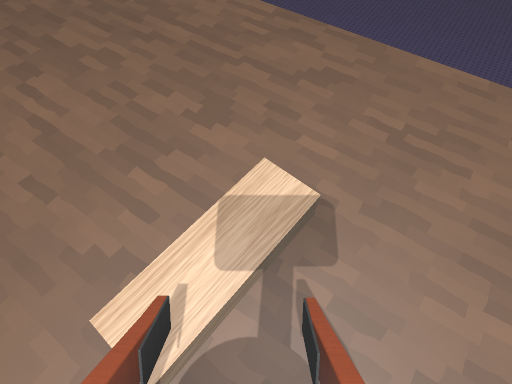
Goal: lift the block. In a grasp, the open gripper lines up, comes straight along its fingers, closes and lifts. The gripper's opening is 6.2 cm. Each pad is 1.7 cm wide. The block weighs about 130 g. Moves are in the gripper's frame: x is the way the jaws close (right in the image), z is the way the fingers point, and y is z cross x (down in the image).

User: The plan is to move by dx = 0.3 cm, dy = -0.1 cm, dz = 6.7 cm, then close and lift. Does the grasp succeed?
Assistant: No

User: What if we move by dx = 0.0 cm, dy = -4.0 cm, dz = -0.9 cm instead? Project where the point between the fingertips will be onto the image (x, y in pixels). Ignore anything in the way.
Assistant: (234, 238)

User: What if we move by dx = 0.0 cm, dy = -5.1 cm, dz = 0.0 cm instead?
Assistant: (235, 207)

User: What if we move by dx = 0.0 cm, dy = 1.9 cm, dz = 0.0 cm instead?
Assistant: (236, 348)

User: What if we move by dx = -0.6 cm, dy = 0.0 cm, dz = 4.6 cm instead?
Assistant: (232, 267)

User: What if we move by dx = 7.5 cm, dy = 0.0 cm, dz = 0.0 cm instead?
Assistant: (396, 315)

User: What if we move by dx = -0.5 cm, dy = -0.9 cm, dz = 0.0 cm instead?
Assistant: (224, 295)

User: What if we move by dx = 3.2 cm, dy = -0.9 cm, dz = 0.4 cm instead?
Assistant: (304, 293)

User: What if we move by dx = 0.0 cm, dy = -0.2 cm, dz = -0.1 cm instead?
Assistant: (236, 310)
